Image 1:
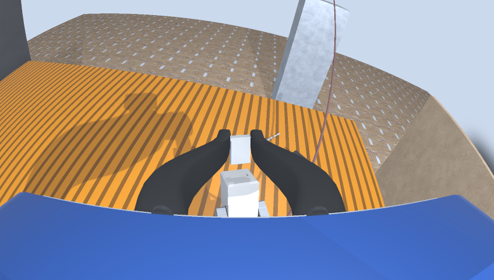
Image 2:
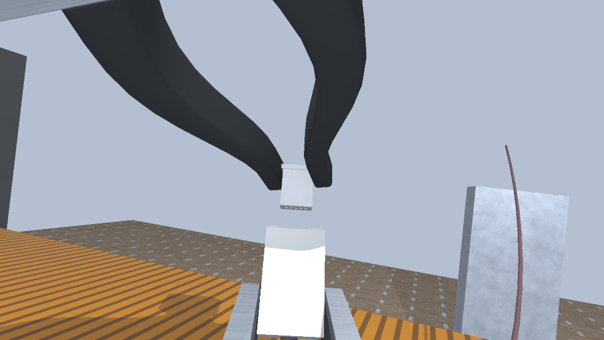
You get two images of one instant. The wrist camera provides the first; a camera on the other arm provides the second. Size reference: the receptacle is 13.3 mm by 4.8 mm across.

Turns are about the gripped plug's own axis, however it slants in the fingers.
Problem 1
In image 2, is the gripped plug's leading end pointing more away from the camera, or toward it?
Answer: toward
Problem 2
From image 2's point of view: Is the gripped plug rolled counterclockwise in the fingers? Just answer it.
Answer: no
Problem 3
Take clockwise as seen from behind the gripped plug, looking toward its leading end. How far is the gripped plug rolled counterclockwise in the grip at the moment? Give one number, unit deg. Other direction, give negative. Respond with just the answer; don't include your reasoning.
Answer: +16
